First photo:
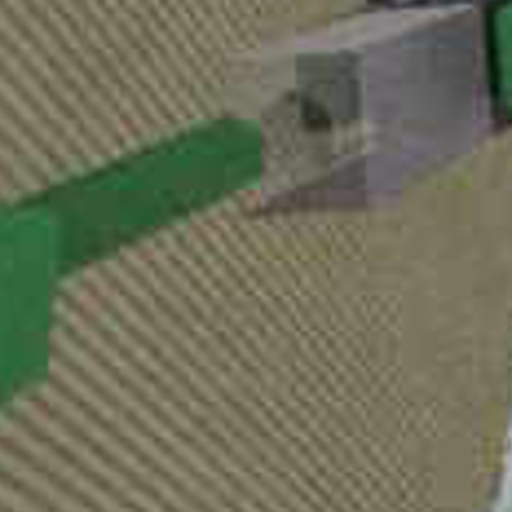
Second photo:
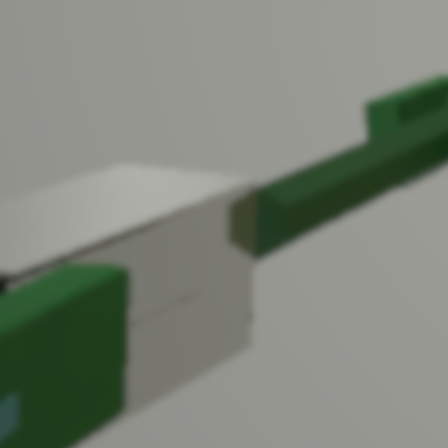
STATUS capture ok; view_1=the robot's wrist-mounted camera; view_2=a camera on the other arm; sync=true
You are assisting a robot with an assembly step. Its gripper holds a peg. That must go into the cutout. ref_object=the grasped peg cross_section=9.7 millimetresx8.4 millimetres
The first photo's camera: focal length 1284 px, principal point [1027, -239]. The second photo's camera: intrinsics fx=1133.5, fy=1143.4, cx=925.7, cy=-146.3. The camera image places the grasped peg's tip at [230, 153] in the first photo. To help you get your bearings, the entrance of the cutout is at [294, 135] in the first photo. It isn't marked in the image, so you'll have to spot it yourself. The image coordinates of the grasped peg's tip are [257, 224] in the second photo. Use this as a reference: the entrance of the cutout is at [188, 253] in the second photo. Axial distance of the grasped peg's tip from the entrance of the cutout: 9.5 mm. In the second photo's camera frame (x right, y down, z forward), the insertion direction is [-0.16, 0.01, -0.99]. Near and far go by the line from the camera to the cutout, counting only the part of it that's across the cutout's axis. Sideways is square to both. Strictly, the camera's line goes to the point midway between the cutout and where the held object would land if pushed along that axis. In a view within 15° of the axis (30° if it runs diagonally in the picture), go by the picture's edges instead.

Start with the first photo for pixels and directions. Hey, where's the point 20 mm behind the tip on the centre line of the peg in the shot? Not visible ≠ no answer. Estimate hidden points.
[105, 211]

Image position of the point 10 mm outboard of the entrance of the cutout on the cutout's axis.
[240, 159]

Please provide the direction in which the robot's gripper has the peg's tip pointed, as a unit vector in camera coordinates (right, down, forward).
[0.03, 0.01, 1.00]

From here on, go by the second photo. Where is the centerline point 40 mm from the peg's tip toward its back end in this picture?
[428, 144]

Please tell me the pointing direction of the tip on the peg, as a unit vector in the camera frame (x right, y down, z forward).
[-0.12, 0.01, -0.99]

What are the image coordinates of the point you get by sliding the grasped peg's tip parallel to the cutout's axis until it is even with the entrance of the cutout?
[199, 249]

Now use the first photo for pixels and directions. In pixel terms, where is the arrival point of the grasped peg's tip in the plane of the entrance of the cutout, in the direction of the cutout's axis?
[282, 131]

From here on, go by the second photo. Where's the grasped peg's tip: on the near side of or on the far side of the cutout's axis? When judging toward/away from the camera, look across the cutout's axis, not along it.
near side

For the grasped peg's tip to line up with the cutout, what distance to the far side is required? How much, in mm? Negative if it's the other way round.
1.7

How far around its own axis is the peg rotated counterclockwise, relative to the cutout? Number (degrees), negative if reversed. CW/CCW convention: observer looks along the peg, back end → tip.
-4

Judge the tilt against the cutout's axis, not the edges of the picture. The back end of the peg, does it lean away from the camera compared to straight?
Yes

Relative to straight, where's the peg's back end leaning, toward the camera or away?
It's leaning away from the camera.

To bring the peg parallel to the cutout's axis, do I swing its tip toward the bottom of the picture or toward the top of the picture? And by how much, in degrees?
up, 1°
